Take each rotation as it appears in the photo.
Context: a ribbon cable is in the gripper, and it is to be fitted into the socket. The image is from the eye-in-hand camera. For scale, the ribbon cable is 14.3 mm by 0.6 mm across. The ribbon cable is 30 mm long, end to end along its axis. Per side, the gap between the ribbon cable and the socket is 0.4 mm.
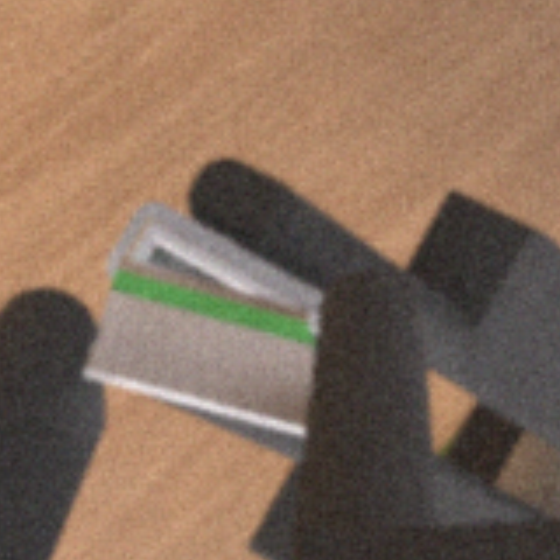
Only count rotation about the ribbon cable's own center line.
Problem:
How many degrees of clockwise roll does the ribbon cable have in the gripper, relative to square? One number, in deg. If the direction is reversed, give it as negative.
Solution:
+21
